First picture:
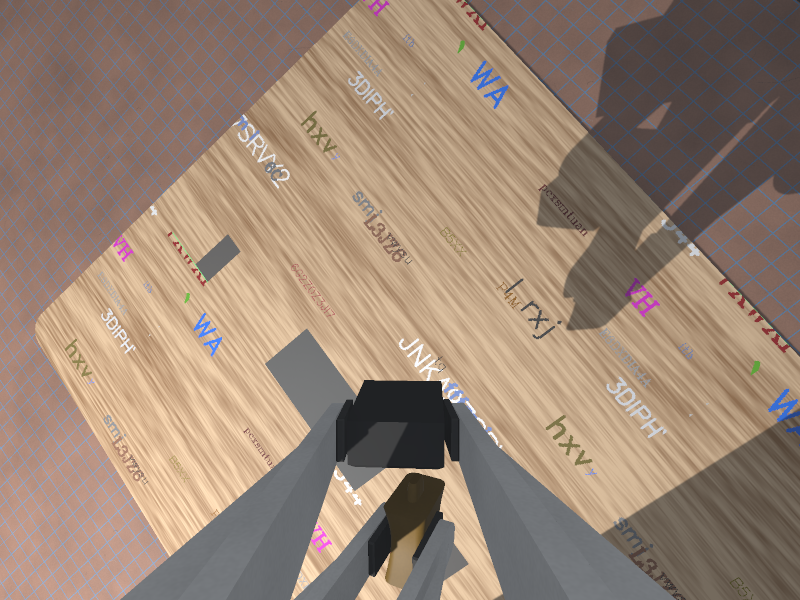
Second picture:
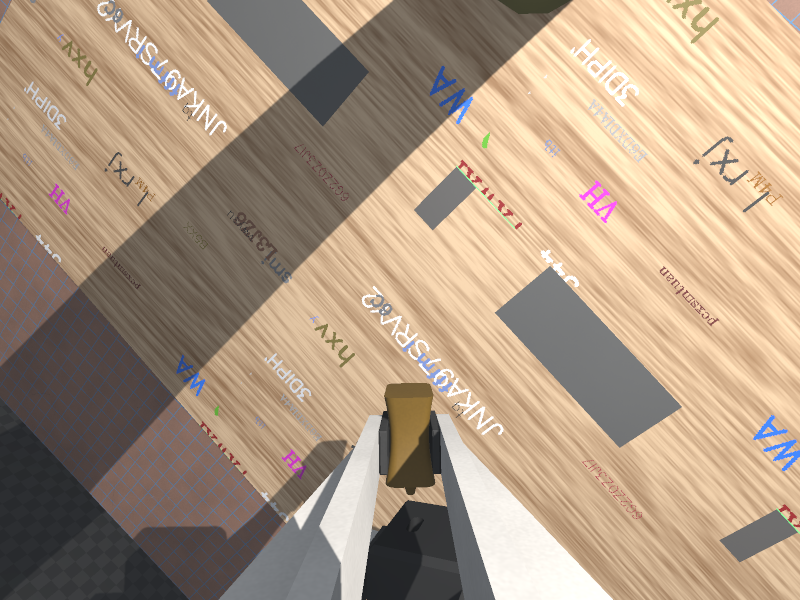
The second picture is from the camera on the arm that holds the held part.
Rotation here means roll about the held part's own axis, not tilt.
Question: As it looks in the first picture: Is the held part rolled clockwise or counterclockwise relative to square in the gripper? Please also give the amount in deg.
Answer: 0 deg
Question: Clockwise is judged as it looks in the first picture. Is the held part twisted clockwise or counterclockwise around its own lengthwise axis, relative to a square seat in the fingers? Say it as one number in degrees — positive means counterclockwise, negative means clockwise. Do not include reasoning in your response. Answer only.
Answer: 0
